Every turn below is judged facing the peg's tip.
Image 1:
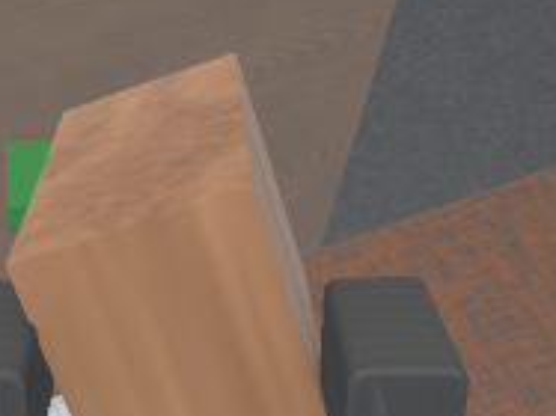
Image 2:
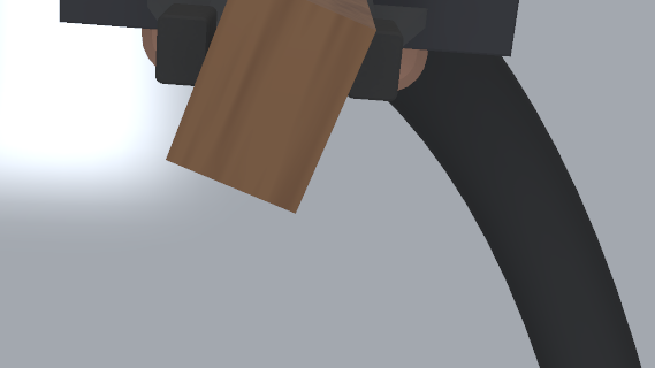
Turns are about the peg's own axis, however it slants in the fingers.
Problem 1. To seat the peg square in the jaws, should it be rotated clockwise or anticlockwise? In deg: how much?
anticlockwise, 18°
